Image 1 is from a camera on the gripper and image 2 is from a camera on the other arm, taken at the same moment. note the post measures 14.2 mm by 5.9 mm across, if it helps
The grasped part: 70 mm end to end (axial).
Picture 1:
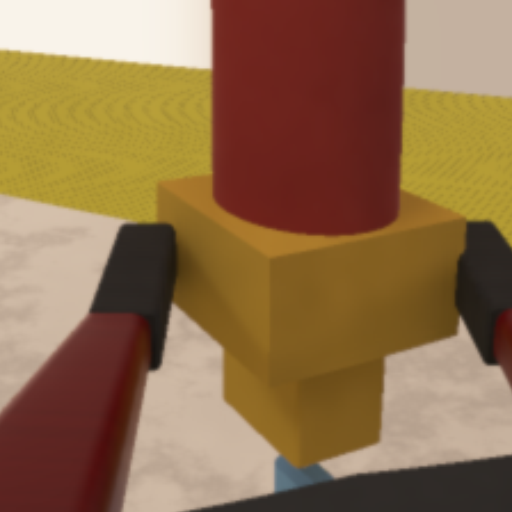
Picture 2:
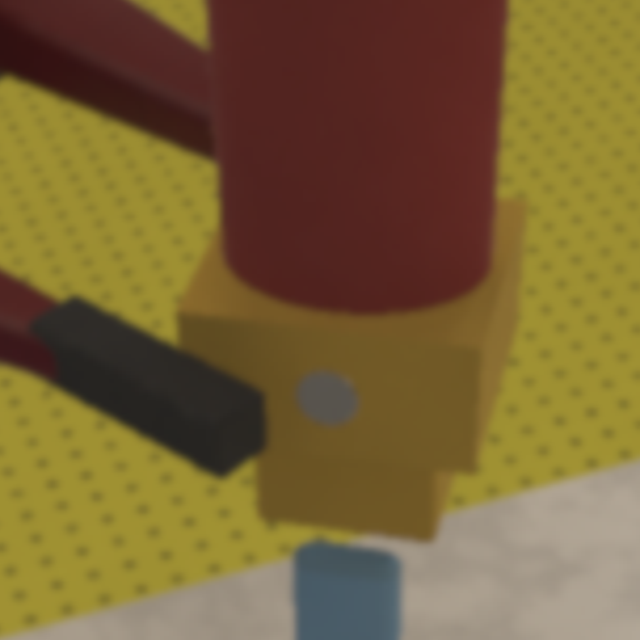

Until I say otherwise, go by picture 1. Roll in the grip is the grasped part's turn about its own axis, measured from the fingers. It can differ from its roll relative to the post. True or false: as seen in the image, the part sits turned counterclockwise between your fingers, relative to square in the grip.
True
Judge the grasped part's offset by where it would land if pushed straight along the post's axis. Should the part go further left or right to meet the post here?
right
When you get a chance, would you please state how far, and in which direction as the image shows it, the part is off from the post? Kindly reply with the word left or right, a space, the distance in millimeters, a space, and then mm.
left 1.7 mm
